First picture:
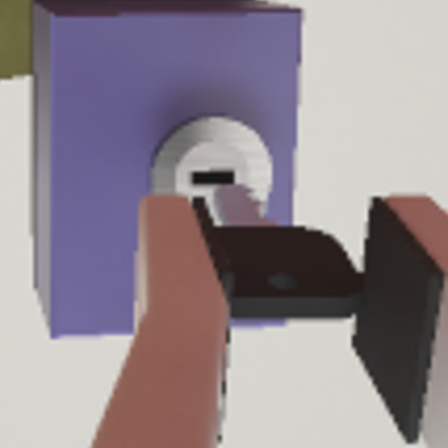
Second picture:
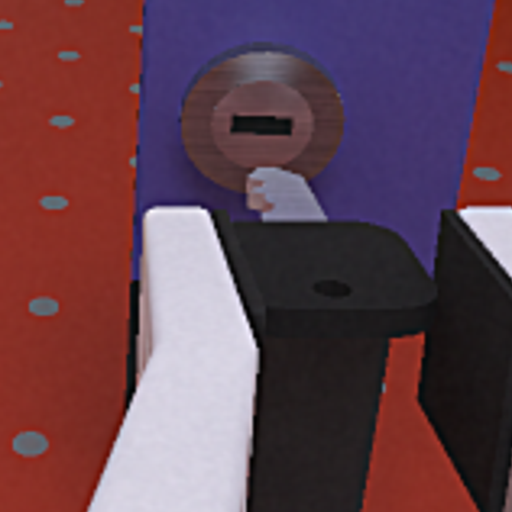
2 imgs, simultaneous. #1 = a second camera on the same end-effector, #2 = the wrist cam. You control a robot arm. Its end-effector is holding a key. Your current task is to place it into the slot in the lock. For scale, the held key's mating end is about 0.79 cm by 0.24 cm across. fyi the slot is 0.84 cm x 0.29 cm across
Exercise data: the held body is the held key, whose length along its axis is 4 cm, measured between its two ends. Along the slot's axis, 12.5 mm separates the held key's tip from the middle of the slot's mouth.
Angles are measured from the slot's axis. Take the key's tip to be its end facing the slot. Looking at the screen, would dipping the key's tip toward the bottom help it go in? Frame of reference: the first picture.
Yes
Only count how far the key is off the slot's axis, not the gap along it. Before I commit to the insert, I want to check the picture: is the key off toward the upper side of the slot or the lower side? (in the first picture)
It's off toward the upper side in the picture.
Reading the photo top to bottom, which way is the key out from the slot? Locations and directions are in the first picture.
Toward the top
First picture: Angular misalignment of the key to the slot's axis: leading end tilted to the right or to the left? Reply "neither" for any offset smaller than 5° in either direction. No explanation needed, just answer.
right
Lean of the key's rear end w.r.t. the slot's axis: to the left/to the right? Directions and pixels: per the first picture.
left
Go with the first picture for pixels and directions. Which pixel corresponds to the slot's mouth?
(212, 178)
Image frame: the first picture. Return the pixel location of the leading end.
(233, 189)
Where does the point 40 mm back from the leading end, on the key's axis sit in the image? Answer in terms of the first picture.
(290, 308)
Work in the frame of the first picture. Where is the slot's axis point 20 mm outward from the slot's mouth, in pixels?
(247, 207)
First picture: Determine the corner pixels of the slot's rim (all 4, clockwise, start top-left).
(190, 171), (235, 169), (234, 185), (189, 186)
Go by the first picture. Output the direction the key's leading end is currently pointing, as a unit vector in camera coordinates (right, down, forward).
[0.00, -0.35, 0.94]
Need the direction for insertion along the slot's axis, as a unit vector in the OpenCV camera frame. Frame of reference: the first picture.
[-0.11, -0.21, 0.97]
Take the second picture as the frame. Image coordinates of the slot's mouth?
(261, 125)
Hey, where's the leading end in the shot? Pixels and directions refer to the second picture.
(266, 176)
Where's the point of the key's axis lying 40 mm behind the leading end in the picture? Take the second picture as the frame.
(340, 322)
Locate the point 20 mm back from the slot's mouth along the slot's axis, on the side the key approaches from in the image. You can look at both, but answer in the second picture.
(271, 198)
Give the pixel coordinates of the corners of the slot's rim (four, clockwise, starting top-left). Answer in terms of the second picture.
(231, 114), (293, 117), (291, 135), (230, 133)
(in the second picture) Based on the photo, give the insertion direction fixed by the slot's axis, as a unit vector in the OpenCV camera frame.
[0.11, -0.48, 0.87]
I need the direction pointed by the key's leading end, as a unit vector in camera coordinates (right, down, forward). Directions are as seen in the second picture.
[0.00, -0.35, 0.94]
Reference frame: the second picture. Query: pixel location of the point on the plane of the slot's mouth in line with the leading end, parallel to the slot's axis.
(261, 132)
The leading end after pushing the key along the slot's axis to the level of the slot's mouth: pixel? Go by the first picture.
(212, 172)
